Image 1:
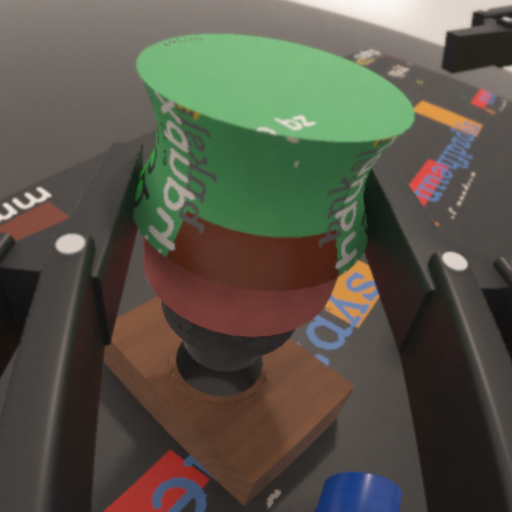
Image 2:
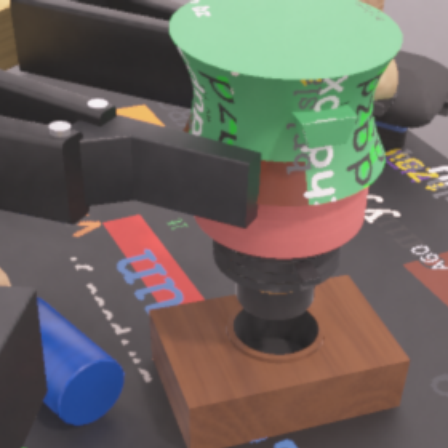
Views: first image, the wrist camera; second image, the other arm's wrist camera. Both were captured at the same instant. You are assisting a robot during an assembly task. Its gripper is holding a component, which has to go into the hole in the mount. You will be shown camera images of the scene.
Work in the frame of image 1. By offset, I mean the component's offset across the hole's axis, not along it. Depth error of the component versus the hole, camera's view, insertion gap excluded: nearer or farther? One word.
nearer
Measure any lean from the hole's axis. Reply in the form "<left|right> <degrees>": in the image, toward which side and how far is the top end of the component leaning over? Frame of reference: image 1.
right 2
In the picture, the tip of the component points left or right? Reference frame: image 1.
left
